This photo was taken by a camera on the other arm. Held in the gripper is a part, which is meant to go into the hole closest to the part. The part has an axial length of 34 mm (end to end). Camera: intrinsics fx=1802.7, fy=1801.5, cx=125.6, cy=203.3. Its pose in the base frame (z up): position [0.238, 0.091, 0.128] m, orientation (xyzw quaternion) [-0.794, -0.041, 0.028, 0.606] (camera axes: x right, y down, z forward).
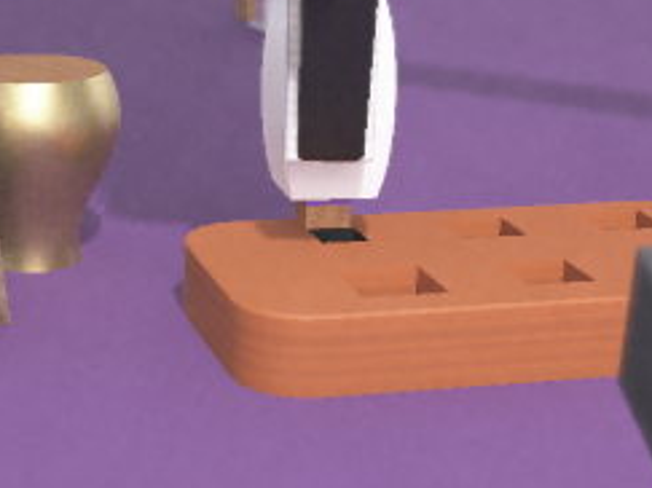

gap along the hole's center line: 2 mm
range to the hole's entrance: 26.8 cm

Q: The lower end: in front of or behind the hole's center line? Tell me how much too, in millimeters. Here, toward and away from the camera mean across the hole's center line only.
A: 0 mm

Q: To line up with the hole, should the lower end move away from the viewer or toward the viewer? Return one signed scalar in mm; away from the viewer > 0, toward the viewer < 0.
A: 0

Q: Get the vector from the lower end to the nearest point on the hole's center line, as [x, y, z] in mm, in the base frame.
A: [2.4, 0.4, 0.0]

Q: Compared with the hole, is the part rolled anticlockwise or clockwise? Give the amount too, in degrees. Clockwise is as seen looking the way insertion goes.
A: Hard to tell from this view: probably between 16° clockwise and 12° anticlockwise. A closer look or another angle would help.

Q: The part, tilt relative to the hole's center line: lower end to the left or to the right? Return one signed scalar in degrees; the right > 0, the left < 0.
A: 0
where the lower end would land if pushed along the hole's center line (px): (321, 235)
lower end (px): (322, 222)
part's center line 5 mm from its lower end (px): (323, 189)

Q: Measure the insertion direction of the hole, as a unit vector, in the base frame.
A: [0.00, 0.00, -1.00]
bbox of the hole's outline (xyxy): [307, 227, 369, 243]

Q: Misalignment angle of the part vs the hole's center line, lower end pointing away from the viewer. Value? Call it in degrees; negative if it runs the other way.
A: 0
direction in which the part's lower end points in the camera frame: [0.00, 0.96, 0.26]

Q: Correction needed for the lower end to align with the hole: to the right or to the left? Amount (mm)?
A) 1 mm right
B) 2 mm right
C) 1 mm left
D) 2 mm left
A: B

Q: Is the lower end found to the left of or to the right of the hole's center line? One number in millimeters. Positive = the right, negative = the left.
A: -2
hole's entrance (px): (338, 235)

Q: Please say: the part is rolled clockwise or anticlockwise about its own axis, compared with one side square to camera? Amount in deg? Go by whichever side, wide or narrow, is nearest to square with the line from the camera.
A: Unclear from this view: probably between 7° clockwise and 22° anticlockwise. A closer look or another angle would help.

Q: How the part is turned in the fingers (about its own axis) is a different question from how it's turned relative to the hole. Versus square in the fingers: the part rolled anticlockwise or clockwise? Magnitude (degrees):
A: Hard to tell from this view: somewhere between 4° anticlockwise and 32° anticlockwise. I'd look again from closer, or from another side.
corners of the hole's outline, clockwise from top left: (307, 229), (353, 227), (369, 240), (322, 243)
